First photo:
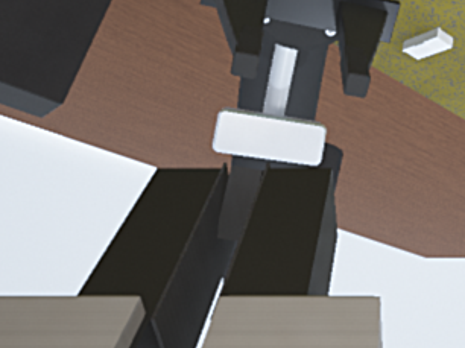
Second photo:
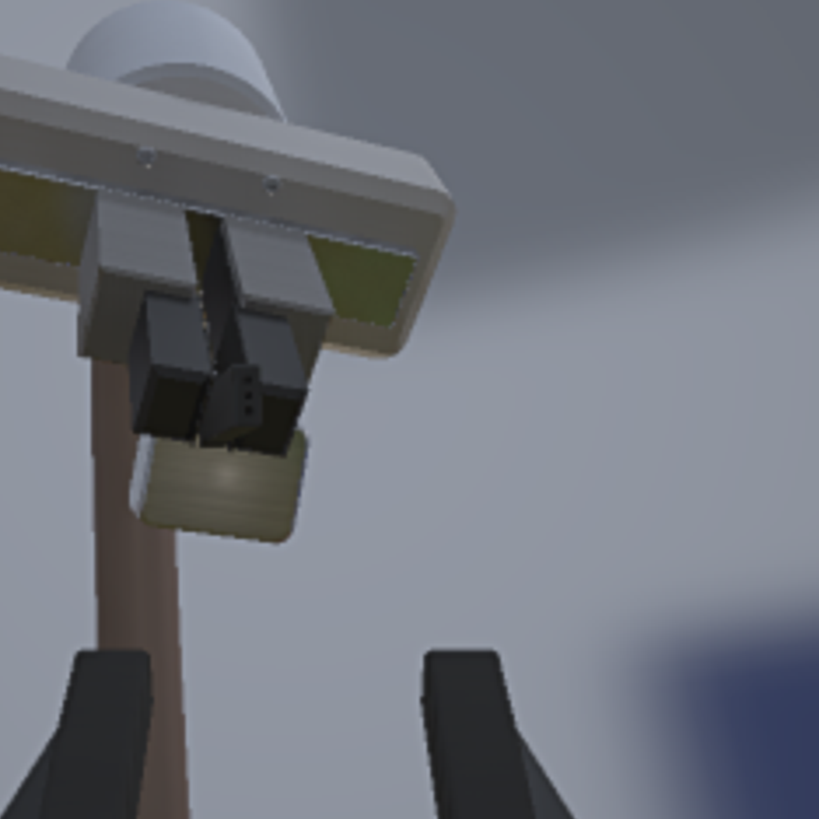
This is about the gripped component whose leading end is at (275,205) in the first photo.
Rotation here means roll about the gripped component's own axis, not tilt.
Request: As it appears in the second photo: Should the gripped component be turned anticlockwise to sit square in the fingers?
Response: no
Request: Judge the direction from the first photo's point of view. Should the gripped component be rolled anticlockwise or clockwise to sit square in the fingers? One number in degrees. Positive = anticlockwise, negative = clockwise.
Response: 9.3
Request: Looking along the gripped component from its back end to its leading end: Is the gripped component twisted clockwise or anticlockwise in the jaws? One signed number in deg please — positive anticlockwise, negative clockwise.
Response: -9.3
